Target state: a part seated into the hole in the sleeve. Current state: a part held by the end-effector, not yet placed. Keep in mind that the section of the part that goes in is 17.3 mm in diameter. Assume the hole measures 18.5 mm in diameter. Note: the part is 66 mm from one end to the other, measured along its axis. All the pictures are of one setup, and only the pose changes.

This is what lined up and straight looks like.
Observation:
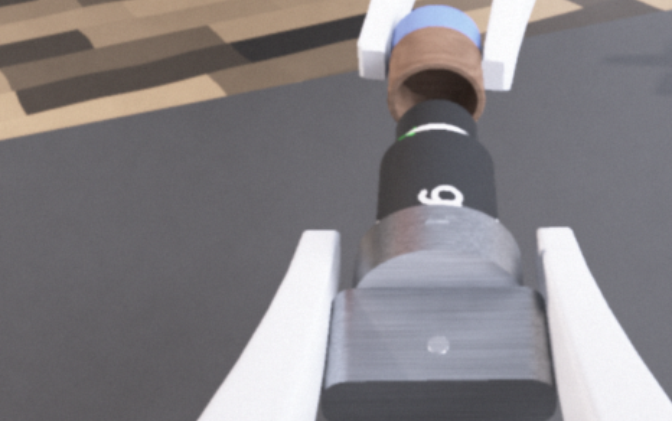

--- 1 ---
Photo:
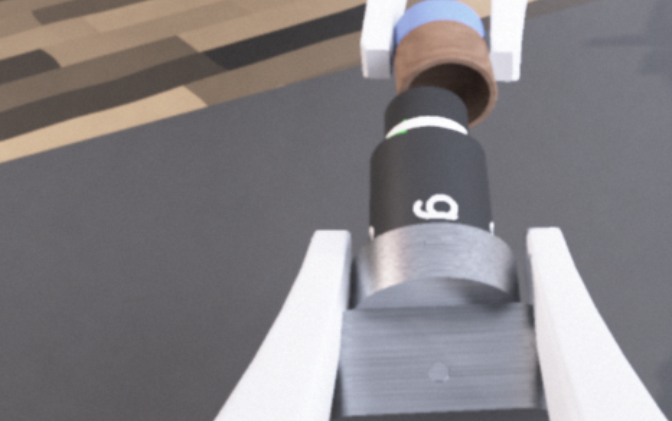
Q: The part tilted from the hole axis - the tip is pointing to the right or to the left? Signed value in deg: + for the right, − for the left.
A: +4
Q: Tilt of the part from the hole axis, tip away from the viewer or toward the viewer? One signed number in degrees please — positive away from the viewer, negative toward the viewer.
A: -10
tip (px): [425, 113]
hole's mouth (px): [447, 97]
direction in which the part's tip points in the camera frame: [-0.05, -0.69, 0.73]

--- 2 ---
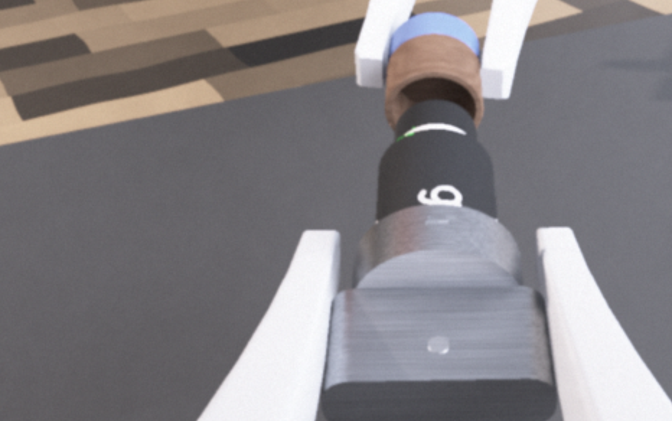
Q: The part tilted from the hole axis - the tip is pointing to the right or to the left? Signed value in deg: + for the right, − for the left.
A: 0
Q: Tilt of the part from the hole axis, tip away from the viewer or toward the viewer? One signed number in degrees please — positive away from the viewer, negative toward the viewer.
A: 0
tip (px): [435, 130]
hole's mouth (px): [434, 110]
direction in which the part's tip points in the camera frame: [-0.02, -0.55, 0.84]
